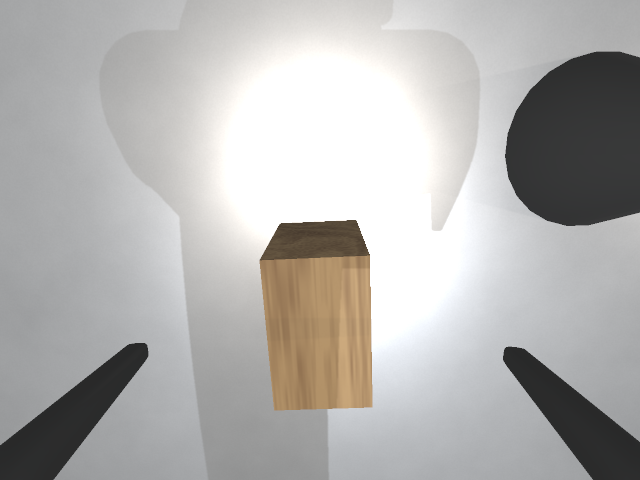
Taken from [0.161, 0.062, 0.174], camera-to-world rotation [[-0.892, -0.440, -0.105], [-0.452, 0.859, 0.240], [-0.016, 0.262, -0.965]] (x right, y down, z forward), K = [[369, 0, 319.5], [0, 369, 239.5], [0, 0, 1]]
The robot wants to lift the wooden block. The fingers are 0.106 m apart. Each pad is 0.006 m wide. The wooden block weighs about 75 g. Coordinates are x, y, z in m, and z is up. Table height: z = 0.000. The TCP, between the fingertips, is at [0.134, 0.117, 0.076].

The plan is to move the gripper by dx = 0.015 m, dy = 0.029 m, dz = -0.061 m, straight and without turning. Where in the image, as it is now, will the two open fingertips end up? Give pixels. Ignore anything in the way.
[156, 314] and [380, 317]

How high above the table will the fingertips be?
0.016 m

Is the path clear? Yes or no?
Yes

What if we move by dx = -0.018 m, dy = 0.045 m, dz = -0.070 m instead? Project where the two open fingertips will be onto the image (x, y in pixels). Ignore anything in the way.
[214, 359] and [419, 361]

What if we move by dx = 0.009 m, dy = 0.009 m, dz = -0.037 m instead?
[162, 309] and [428, 312]

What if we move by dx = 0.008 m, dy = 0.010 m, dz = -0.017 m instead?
[140, 336] and [445, 339]

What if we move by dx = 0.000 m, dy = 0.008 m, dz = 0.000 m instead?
[139, 369] and [489, 373]

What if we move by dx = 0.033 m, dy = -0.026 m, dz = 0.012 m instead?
[33, 235] and [472, 238]

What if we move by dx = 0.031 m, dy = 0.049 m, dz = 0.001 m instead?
[3, 431] and [333, 436]

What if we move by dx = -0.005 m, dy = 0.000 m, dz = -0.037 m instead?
[203, 304] and [470, 306]
